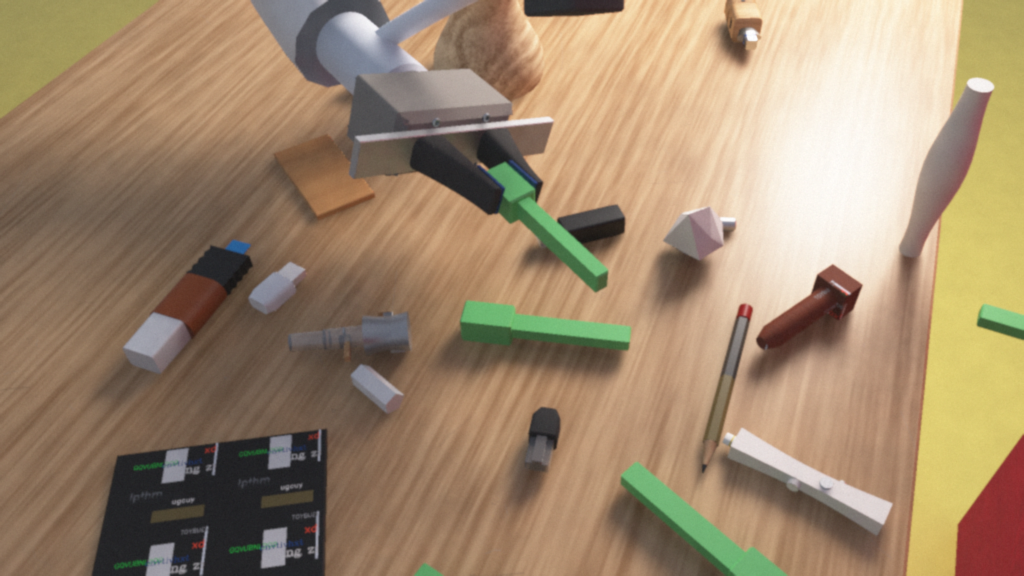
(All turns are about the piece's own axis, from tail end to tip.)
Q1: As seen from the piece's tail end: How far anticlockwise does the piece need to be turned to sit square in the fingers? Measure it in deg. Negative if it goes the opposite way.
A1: 19.5
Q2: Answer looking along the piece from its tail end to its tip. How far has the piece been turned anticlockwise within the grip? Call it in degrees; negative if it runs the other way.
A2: -19.5
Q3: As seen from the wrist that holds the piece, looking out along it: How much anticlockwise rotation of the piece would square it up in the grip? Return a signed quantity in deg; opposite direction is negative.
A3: 19.5
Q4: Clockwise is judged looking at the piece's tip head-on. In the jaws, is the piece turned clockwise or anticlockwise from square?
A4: anticlockwise
